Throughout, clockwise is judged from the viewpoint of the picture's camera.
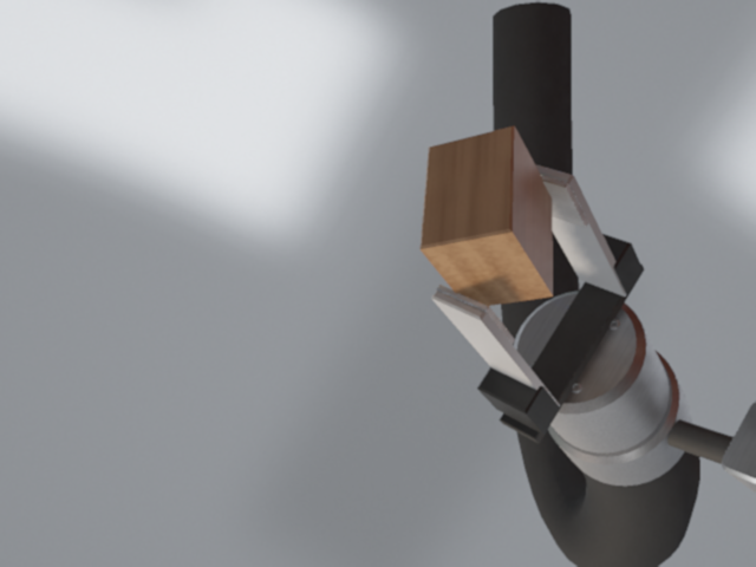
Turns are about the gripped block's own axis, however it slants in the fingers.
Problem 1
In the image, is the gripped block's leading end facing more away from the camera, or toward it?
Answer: Toward
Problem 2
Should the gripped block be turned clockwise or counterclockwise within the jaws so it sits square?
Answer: Clockwise
